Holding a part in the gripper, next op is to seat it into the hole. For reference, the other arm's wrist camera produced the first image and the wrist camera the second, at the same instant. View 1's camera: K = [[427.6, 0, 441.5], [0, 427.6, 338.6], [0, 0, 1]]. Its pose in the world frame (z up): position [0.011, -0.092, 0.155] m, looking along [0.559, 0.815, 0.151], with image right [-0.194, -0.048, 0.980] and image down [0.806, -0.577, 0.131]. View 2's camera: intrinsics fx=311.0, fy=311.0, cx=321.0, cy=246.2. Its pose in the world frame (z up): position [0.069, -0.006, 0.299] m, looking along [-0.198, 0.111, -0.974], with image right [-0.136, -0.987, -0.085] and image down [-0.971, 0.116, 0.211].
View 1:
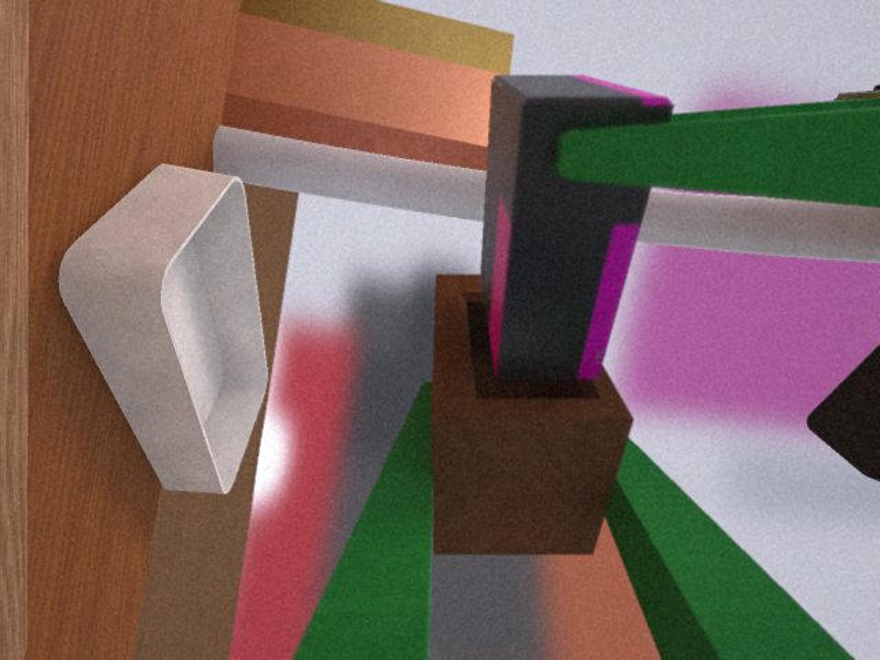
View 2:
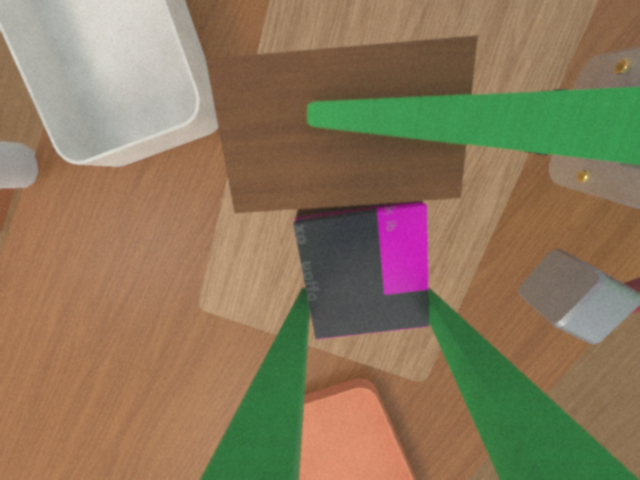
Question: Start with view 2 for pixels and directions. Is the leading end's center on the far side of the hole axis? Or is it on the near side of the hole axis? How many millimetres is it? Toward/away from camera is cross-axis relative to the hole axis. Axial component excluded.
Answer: 2.8 mm to the near side
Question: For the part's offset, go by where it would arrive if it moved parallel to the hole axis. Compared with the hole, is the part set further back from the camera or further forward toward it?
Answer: Further forward
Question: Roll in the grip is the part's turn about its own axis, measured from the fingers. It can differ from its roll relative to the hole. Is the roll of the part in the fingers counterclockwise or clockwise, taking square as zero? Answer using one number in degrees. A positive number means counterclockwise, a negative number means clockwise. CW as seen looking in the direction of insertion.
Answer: 0.0
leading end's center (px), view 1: (528, 322)
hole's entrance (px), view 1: (515, 334)
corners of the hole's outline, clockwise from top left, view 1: (466, 295), (541, 295), (587, 392), (477, 392)
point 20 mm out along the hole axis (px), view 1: (523, 254)
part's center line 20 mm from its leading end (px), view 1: (539, 242)
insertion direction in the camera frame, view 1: [0.00, 0.86, 0.51]
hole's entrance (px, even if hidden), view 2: (354, 192)
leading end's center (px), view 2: (355, 203)
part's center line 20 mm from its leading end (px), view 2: (361, 255)
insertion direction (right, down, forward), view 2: [-0.07, -0.92, -0.39]
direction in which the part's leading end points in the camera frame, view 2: [-0.15, -0.91, -0.38]
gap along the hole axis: 3.4 mm
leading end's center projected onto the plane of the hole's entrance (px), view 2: (355, 194)
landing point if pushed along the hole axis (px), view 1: (527, 334)
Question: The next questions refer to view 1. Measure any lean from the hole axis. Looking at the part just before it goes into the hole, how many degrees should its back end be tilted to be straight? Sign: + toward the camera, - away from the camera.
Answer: -4.3°
